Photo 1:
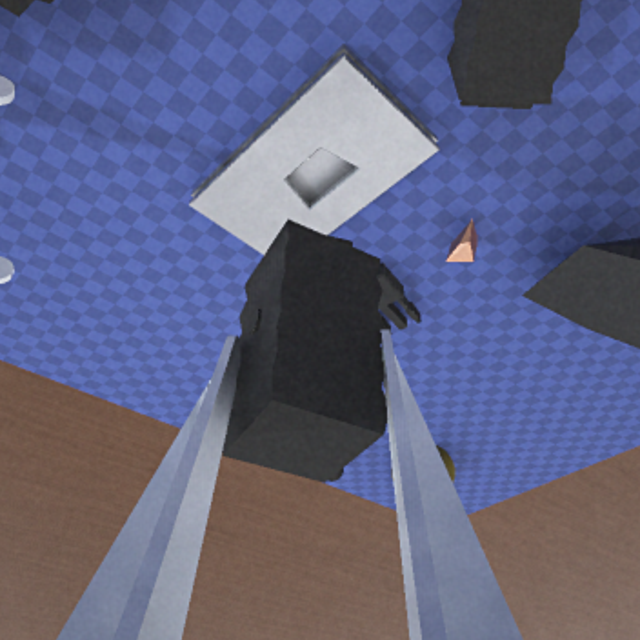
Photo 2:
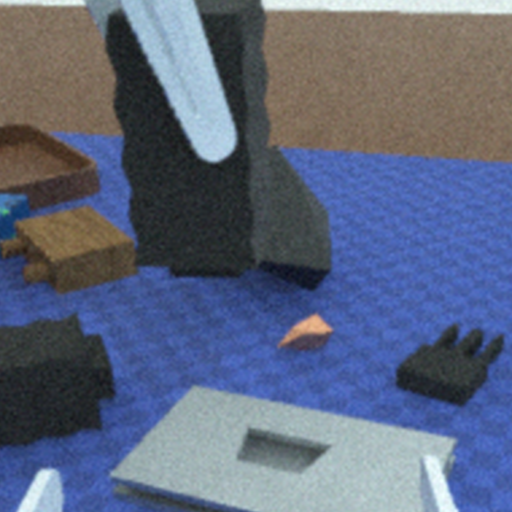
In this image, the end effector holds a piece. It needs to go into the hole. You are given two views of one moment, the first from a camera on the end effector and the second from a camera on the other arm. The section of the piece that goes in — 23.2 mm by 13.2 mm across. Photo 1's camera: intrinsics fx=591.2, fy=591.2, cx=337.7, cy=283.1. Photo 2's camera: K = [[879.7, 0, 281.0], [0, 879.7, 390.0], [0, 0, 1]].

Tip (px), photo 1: (311, 257)
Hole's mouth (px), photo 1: (318, 177)
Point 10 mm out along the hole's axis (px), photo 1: (317, 193)
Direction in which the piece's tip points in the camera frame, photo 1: [0.01, -0.72, 0.70]
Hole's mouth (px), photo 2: (278, 449)
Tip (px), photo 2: (210, 266)
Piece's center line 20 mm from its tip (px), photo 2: (203, 186)
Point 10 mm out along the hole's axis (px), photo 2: (277, 420)
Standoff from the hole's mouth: 59.8 mm
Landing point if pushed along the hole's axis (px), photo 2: (227, 464)
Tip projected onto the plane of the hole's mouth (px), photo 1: (316, 141)
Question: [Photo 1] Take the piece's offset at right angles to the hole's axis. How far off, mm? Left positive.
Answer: 1.1 mm
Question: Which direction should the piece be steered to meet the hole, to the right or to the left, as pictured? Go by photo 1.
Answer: It should be steered to the right.
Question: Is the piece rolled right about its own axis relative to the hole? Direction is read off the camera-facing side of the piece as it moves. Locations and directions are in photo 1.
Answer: No
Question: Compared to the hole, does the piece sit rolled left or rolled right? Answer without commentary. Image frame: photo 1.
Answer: Left
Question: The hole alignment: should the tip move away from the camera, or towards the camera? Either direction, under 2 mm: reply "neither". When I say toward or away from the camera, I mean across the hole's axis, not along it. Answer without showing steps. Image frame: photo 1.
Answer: Away
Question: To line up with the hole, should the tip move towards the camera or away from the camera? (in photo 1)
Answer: Away
